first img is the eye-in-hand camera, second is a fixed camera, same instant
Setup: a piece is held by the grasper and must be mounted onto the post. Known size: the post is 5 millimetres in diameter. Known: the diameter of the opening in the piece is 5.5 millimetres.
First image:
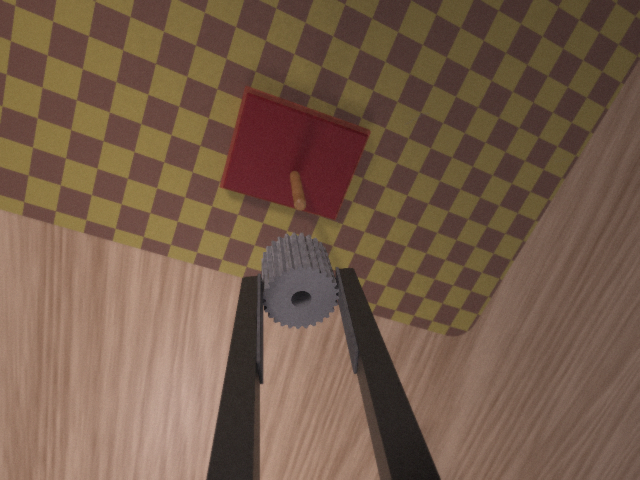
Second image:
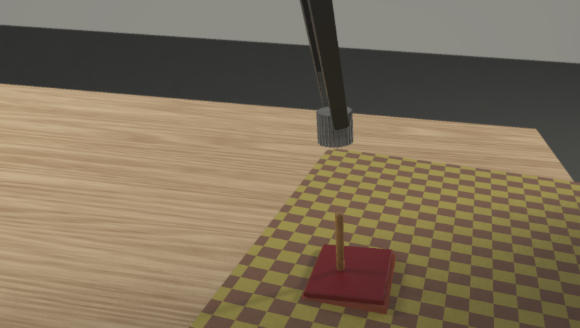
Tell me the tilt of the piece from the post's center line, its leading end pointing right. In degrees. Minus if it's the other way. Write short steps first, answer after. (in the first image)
Leading end at (295, 262)
10 mm back along its center line: (298, 280)
If it were straight, that would be at (297, 279)
The difference has a component of 0.9 px right
At about 3.47 px/mm, that's 0.9 / 3.47 = 0.3 mm
Its rear end leans asin(0.3 / 10) = 2° that way, so its leading end points left
Answer: -2
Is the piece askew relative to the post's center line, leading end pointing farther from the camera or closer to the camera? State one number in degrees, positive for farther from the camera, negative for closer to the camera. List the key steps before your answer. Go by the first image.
If it were straight, the piece would be seen about 31° from end-on
It's seen about 32° from end-on
Its rear end leans 32 - 31 = 1° farther from the camera, so its leading end points closer to the camera
Answer: -1
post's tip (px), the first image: (300, 205)
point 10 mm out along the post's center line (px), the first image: (302, 215)
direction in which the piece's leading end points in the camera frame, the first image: [-0.15, -0.48, 0.87]
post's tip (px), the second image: (339, 212)
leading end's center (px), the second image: (335, 141)
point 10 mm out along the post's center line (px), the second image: (338, 197)
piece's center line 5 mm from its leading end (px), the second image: (335, 133)
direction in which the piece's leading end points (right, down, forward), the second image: [0.07, 0.92, 0.39]
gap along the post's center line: 44.0 mm
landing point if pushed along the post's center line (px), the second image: (337, 209)
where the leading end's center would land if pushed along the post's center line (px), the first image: (288, 207)
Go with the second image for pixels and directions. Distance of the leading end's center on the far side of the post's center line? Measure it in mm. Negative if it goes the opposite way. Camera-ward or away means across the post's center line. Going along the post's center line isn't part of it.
4.7
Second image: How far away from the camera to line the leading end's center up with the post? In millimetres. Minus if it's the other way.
-4.7
